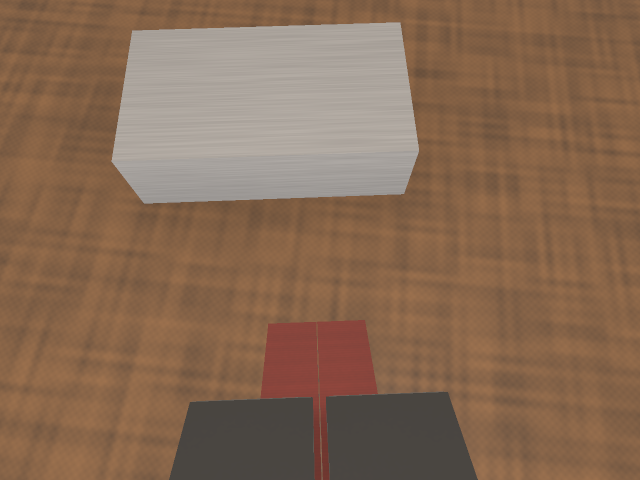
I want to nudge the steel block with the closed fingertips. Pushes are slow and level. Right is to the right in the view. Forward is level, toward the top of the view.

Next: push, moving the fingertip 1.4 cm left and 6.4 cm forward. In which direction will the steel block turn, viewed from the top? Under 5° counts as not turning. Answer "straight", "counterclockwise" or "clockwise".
straight

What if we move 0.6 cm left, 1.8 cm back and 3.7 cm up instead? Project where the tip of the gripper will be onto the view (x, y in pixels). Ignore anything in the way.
(268, 425)

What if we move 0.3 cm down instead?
(317, 343)

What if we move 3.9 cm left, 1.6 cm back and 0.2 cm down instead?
(136, 417)

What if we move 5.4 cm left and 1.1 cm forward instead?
(88, 294)
